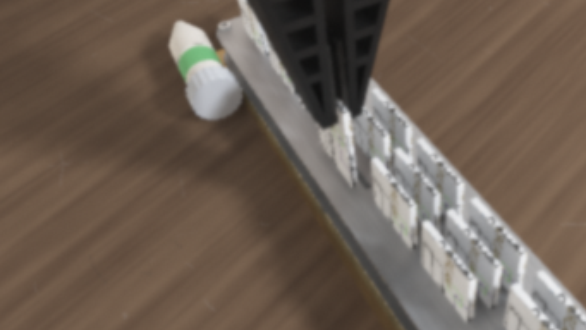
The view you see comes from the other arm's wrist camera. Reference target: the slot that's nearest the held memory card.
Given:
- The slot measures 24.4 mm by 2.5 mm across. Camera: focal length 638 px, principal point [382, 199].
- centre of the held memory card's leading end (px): [338, 164]
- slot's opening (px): [352, 166]
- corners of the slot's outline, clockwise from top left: [334, 147], [340, 145], [372, 186], [365, 189]
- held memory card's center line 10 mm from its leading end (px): [336, 143]
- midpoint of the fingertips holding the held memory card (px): [332, 110]
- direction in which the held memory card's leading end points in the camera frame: [0.05, 0.66, 0.75]
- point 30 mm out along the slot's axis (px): [344, 99]
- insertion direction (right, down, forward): [0.05, 0.67, 0.74]
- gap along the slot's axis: 2.2 mm
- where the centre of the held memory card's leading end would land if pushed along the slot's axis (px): [339, 169]
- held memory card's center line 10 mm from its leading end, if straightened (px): [335, 143]
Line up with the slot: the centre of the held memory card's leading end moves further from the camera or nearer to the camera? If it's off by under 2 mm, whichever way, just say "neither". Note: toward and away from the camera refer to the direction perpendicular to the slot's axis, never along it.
neither
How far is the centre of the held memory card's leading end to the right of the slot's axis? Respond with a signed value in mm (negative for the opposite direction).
-4.6
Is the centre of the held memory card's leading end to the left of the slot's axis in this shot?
yes
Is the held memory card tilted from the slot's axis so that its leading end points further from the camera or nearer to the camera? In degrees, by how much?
1° further
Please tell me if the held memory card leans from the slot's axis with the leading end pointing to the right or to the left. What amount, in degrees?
0°
